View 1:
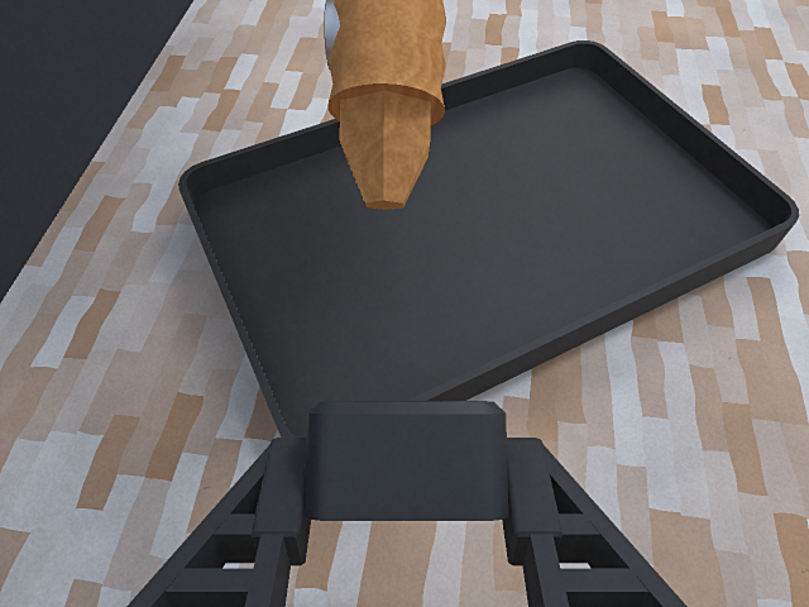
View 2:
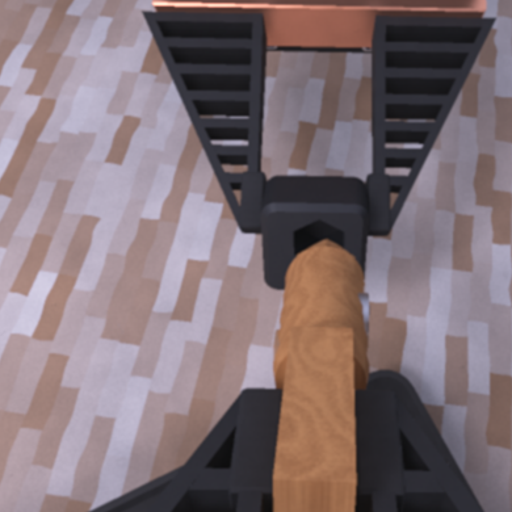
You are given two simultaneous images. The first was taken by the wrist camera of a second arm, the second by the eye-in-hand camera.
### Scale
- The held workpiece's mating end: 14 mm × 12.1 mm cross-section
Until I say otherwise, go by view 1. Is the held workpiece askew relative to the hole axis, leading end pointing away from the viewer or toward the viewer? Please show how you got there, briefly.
Leading end at (384, 205)
20 mm back along its center line: (387, 64)
If it were straight, that would be at (385, 72)
The difference has a component of 8.6 px toward the viewer
At about 3.92 px/mm, that's 8.6 / 3.92 = 2.2 mm
Its rear end leans asin(2.2 / 20) = 6° that way, so its leading end points away from the viewer
Answer: Away
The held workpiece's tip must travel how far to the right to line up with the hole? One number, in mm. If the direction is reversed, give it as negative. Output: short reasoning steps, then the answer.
Leading end at (384, 205), hole at (398, 401)
Gap along the axis ≈ 26.9 mm
Pushed straight in, it lands at (383, 401)
Its miss has a component of 15.5 px to the left
Scale that way ≈ 6.8 px/mm
Offset = 15.5 / 6.8 = 2.3 mm
Answer: +2.3
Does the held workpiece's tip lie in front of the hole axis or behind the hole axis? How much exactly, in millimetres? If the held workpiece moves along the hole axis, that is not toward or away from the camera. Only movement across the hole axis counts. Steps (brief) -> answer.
View 1: leading end at (384, 205), hole at (398, 401)
View 2: leading end at (326, 250), hole at (319, 243)
Let g be the gap along the axis, d the offset away from view 1's camera, and s the offset to the right in view 1
s ≈ -2.3 mm
In view 1 it looks 26.8 mm out along the axis: 1.0 g = 26.8
In view 2 it looks 1.5 mm out along the axis: 0.6 g + 0.8 d + 0.03 s = 1.5
Solving: g = 26.8 mm, d = -18.1 mm
Answer: In front, 18.1 mm
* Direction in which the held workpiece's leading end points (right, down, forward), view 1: [-0.02, 1.00, -0.05]
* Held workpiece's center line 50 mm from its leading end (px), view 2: (318, 420)
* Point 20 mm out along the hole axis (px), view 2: (317, 291)
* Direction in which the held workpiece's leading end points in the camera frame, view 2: [0.03, -0.49, 0.87]
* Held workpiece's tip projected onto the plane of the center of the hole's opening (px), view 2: (326, 187)
